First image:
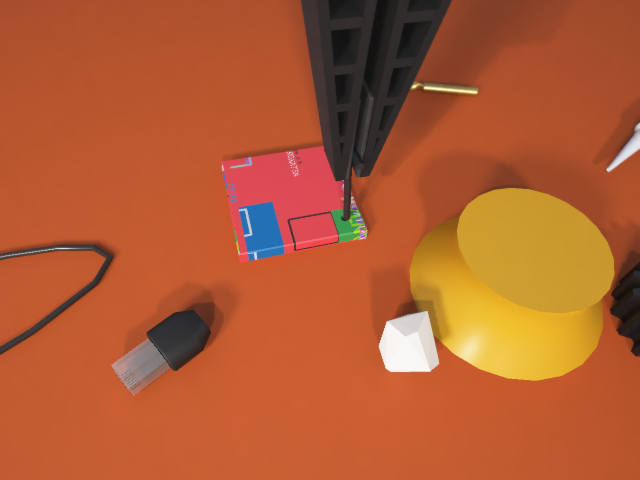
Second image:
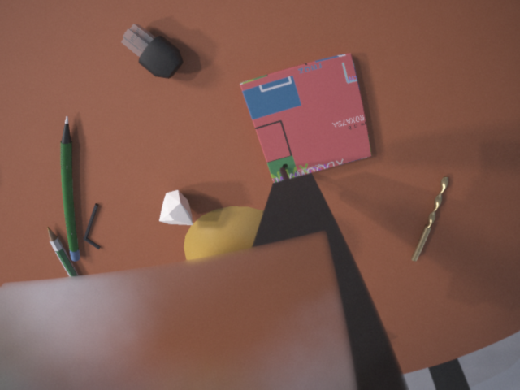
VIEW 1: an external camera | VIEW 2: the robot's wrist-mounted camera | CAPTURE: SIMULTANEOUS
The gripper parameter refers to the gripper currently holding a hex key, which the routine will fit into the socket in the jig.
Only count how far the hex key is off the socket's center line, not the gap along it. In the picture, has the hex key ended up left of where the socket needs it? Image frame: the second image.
Yes

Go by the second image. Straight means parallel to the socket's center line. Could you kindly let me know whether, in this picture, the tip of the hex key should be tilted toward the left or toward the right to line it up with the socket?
The tip should be tilted toward the right.

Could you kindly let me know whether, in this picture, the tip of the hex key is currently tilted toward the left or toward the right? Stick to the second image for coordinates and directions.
The tip is tilted toward the left.

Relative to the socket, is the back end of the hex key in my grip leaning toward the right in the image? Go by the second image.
Yes
